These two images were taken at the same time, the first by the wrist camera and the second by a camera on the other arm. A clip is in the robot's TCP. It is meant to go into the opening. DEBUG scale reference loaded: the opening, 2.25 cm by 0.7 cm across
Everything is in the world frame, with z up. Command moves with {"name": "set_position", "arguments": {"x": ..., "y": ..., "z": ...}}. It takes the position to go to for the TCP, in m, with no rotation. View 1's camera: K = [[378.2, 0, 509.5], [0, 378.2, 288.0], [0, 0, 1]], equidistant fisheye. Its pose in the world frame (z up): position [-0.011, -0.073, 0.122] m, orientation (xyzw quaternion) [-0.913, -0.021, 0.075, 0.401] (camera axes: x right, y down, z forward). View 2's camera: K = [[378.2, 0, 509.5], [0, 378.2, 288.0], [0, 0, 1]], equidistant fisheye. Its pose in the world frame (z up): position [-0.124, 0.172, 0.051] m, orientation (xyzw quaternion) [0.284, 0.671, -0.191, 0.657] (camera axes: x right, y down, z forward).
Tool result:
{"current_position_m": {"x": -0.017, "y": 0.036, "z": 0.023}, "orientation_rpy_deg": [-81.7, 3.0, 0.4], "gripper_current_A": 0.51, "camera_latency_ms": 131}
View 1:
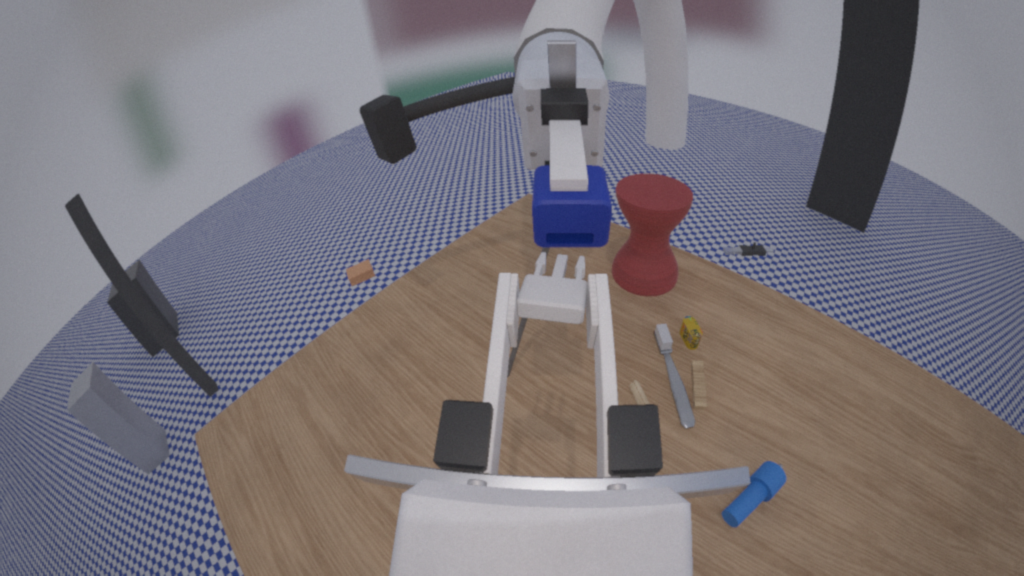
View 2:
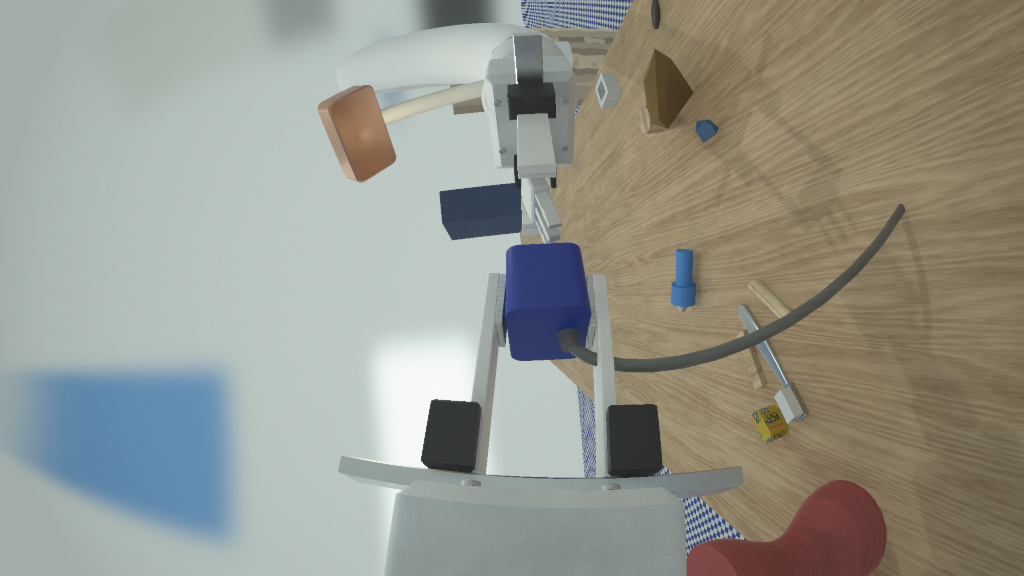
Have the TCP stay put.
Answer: {"name": "set_position", "arguments": {"x": -0.017, "y": 0.036, "z": 0.023}}
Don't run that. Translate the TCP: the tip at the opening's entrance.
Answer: {"name": "set_position", "arguments": {"x": -0.013, "y": 0.051, "z": 0.024}}
